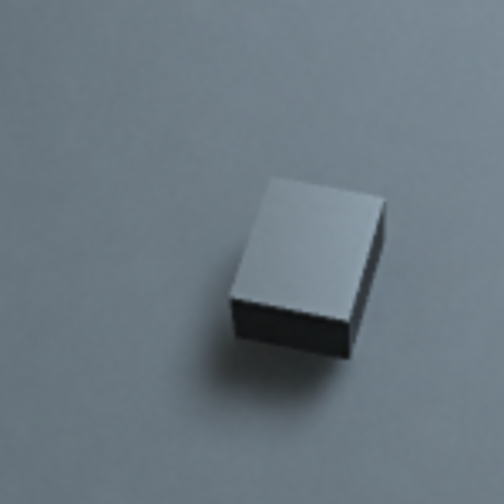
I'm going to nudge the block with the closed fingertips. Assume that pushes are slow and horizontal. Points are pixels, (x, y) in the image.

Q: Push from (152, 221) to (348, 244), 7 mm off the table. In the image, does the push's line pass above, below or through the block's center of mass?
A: Above it

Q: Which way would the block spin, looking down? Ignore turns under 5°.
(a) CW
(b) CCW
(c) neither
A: a
